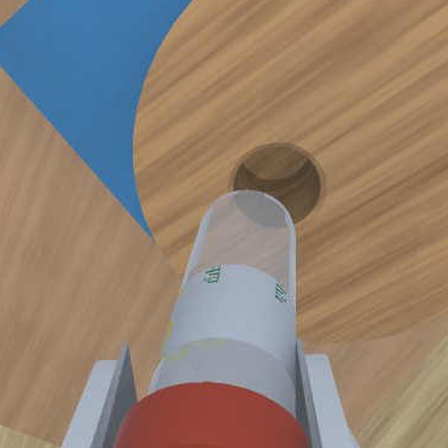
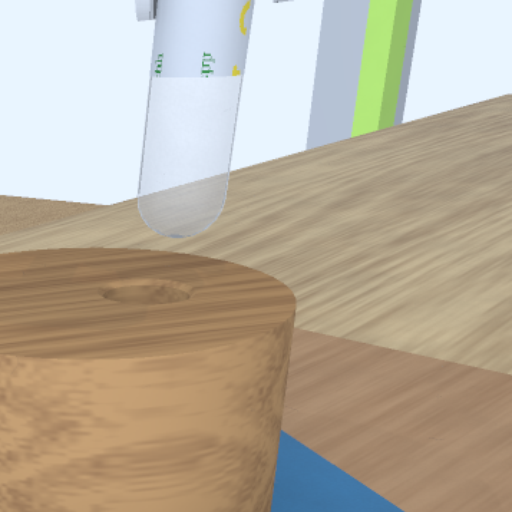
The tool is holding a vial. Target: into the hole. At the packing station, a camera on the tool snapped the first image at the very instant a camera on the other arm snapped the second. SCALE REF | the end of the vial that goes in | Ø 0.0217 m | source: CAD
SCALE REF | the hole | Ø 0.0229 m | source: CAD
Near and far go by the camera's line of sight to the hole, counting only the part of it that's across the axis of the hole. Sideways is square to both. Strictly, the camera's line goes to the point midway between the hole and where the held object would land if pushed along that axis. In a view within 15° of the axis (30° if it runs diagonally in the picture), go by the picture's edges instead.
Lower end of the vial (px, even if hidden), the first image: (250, 217)
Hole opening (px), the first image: (276, 191)
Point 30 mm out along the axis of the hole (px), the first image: (280, 245)
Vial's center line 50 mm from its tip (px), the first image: (230, 348)
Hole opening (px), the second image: (146, 291)
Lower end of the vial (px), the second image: (175, 236)
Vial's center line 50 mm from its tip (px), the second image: (200, 35)
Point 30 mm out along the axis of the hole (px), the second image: (152, 182)
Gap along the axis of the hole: 15.5 mm
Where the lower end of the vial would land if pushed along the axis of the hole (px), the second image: (172, 291)
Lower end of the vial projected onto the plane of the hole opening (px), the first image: (251, 192)

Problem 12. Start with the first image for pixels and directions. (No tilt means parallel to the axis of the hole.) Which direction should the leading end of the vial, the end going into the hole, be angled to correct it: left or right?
left
